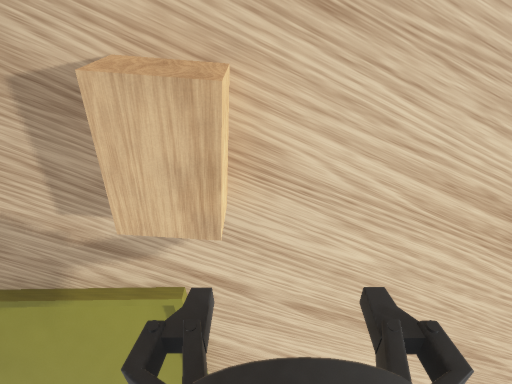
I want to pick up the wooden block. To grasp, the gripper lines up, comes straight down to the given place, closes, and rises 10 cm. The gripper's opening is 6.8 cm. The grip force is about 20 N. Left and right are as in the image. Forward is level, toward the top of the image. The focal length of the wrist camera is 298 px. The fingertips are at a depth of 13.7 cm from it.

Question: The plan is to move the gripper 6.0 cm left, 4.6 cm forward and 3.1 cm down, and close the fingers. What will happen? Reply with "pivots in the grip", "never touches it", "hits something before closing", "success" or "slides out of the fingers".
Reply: never touches it

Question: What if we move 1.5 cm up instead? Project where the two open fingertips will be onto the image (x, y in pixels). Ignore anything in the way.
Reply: [208, 326] and [371, 326]

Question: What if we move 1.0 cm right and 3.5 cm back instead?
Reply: [238, 337] and [367, 337]
